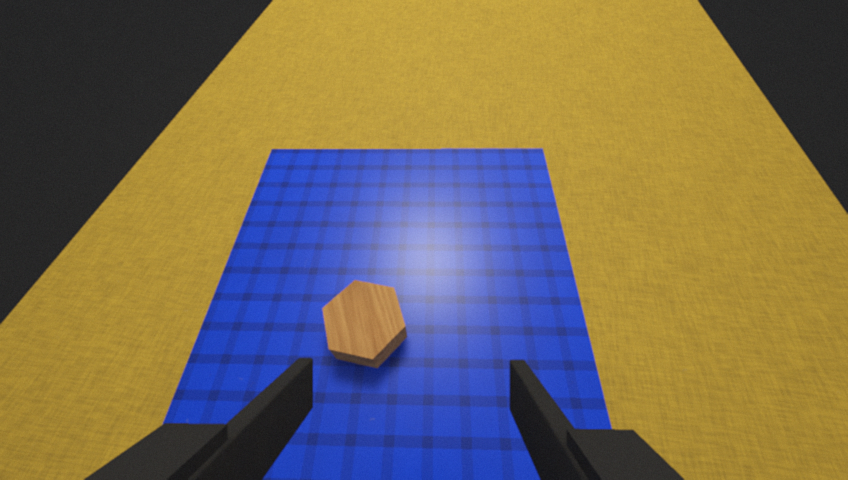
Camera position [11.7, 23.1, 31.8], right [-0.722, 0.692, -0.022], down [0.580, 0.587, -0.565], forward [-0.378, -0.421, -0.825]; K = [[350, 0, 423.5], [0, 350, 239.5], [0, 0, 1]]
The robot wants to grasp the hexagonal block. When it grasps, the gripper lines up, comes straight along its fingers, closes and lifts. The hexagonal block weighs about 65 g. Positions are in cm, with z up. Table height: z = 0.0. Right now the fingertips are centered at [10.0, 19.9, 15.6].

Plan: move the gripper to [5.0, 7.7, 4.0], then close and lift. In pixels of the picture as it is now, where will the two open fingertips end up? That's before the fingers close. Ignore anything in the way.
[320, 270] and [414, 270]

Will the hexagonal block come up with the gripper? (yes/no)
no

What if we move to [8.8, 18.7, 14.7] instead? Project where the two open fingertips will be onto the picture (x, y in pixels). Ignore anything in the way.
[325, 349] and [502, 351]

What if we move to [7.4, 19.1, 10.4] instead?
[366, 360] and [510, 361]
